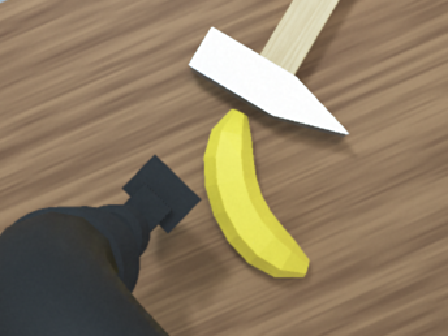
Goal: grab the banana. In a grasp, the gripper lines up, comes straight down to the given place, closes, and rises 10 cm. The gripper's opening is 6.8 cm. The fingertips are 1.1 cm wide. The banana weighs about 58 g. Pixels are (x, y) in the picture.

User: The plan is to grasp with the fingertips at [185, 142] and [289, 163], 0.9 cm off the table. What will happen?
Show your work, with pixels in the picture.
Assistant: Way in: clear.
The fingers overlap it by 1.8 cm from their tips.
Width at the pads: 3.0 cm
Once gripped, the pads press on it about 10° from head-on.
Weight: about 58 g
Center of mass: [245, 201], 3.1 cm horizontally from the middle of where it's gripped
The pads can hold that.
Answer: It's held firmly, and lifts cleanly.
